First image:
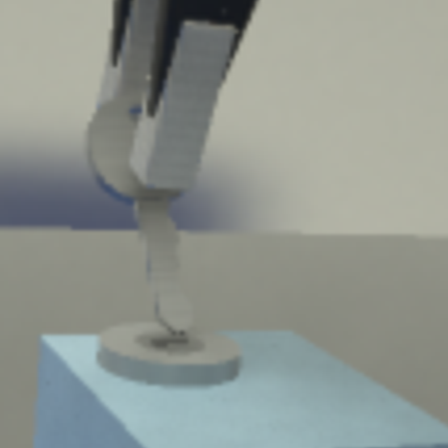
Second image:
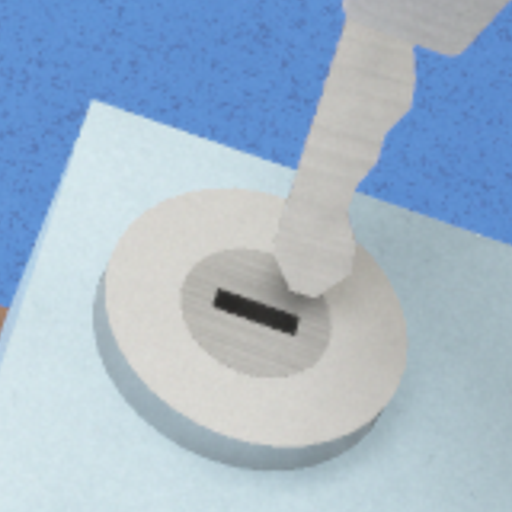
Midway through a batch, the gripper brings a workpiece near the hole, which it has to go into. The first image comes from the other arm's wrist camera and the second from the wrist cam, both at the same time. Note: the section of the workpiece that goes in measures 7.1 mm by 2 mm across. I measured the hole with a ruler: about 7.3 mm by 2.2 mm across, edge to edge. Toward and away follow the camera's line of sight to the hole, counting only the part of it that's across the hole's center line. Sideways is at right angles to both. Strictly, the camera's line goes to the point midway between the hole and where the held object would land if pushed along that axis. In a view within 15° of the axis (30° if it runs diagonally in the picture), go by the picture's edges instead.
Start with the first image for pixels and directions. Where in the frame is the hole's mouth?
(170, 342)
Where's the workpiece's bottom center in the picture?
(179, 333)
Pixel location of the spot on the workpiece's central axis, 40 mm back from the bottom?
(139, 135)
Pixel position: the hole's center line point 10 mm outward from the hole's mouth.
(175, 289)
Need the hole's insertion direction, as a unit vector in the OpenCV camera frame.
[-0.08, 0.95, 0.32]
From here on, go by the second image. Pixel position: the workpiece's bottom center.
(303, 290)
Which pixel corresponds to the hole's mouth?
(255, 312)
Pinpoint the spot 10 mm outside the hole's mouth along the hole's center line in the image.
(291, 246)
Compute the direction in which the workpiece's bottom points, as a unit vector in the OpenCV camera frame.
[-0.20, 0.92, 0.34]
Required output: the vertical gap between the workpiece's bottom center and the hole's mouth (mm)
0.8 mm
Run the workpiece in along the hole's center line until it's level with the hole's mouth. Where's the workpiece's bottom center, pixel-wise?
(300, 295)
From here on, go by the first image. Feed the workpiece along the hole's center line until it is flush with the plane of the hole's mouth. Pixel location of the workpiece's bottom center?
(179, 337)
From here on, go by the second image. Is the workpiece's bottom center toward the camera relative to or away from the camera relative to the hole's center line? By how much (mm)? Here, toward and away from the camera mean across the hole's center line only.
Away, 3.9 mm
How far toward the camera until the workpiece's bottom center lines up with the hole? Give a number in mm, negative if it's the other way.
+3.9
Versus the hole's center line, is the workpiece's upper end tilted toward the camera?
No
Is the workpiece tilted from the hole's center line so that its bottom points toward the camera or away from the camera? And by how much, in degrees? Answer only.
Toward, 33 degrees
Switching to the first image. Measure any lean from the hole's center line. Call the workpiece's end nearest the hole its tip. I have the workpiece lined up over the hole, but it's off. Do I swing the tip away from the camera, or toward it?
Away from the camera.
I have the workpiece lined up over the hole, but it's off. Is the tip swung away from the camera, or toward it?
Toward the camera.
